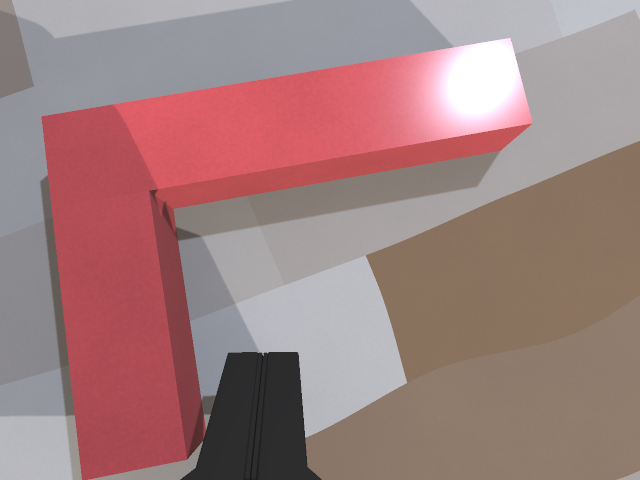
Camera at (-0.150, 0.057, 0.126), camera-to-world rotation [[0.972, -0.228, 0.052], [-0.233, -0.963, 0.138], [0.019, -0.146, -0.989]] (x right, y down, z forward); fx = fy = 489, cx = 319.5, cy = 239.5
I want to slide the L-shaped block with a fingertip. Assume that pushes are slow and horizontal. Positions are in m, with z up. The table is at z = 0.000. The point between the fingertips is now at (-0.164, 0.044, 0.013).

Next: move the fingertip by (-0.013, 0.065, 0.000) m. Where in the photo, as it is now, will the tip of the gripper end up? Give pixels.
(153, 124)

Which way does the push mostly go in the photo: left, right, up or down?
up

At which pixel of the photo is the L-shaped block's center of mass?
(239, 198)

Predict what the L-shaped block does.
It slides, and turns clockwise by about 10° (seen from above).
